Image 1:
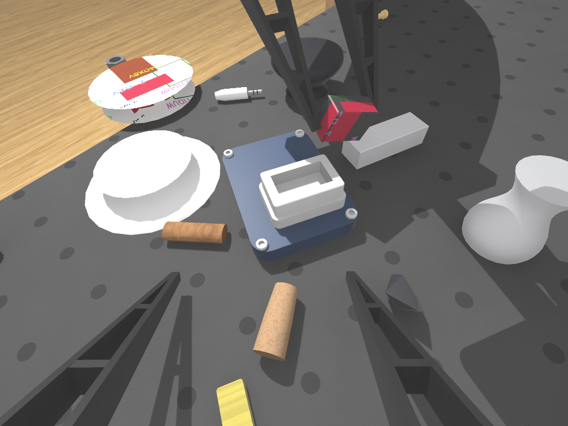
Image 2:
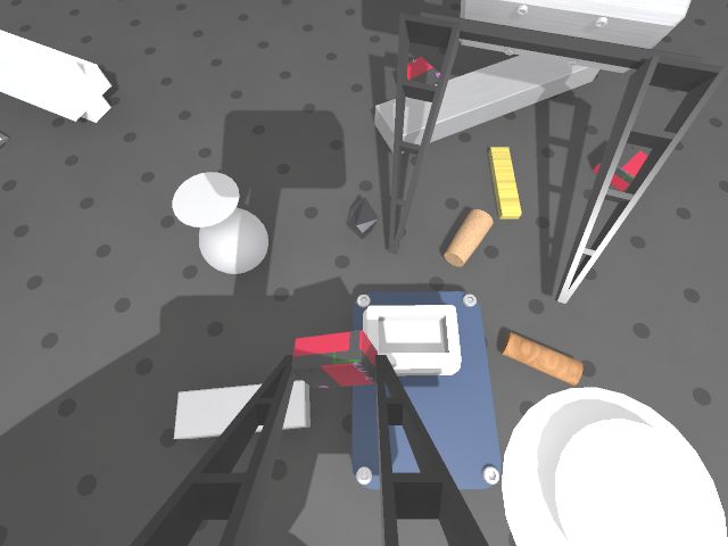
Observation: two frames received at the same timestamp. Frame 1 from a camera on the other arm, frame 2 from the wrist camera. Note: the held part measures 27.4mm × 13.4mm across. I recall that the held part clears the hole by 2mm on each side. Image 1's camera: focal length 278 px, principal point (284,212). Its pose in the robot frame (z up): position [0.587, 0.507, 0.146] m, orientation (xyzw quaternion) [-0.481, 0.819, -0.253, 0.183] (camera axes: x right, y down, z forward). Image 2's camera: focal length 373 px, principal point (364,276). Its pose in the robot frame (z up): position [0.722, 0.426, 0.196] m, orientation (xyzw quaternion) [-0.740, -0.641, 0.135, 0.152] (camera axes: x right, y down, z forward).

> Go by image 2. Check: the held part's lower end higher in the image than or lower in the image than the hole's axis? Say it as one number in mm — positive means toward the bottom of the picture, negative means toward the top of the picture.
18.0

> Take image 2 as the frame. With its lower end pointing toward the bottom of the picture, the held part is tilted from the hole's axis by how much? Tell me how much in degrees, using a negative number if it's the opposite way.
12

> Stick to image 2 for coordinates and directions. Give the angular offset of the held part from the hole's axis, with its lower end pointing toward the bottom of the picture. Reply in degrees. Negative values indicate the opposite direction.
12

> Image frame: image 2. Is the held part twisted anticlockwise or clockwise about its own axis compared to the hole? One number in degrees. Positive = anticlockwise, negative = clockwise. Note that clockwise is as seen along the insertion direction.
0

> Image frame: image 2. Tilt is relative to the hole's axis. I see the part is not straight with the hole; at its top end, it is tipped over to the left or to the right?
It is tipped to the left.

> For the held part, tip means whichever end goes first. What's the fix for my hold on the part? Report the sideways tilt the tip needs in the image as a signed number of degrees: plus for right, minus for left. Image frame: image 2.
-18°
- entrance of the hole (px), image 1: (301,178)
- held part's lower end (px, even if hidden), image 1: (335,133)
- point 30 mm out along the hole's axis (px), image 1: (301,135)
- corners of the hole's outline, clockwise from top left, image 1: (270,176), (320,160), (333,180), (280,197)
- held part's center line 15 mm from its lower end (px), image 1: (348,113)
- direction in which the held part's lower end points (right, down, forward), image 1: [-0.30, 0.49, 0.82]
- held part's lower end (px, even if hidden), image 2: (346,370)
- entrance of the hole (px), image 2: (412,333)
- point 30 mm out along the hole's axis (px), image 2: (422,313)
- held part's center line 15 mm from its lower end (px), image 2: (332,356)
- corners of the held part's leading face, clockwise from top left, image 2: (318,359), (376,354), (376,382), (315,387)
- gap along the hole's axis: 8.9 mm
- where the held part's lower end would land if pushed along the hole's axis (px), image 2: (347,374)
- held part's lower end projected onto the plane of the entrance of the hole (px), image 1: (334,145)

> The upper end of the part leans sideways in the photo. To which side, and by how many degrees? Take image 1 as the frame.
Right, 21°

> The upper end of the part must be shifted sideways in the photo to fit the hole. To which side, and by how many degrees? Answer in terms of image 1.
Left, 21°

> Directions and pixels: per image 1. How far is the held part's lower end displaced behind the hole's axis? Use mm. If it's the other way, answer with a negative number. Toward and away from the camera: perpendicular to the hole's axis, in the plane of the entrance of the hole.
29.2
